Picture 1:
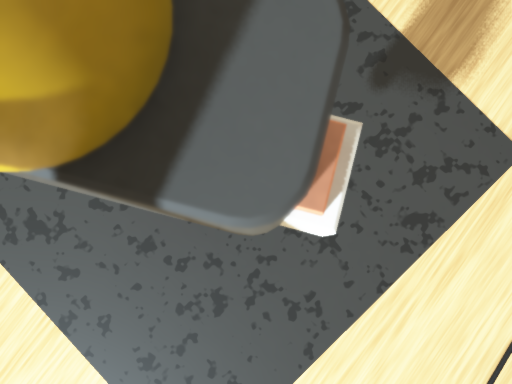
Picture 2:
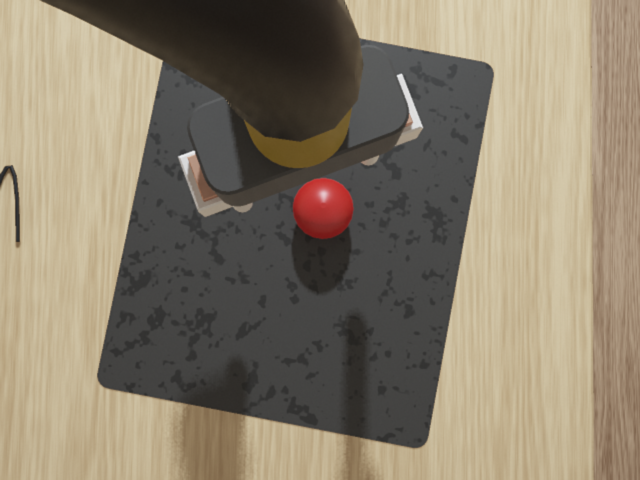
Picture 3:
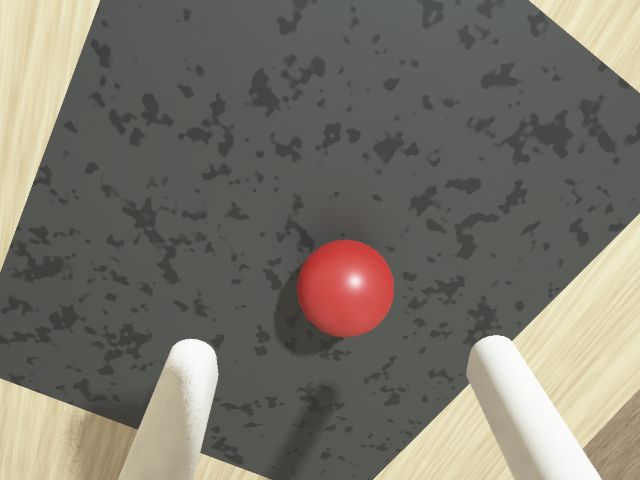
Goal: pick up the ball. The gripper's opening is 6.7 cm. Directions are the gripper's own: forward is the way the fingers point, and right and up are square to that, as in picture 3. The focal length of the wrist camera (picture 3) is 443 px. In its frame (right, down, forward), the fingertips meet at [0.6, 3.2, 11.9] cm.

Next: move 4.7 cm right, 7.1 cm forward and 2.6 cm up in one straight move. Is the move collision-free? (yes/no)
yes

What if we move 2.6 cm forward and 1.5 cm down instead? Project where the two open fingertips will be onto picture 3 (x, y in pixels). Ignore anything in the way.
[235, 343] and [434, 341]

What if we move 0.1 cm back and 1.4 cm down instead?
[222, 404] and [460, 401]

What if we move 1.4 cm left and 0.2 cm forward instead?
[165, 357] and [412, 354]

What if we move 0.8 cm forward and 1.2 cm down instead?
[226, 374] and [451, 371]

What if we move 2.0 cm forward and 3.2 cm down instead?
[236, 394] and [433, 391]

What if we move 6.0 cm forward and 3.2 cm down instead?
[250, 322] and [408, 321]

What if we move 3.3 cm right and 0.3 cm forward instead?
[341, 352] and [579, 349]
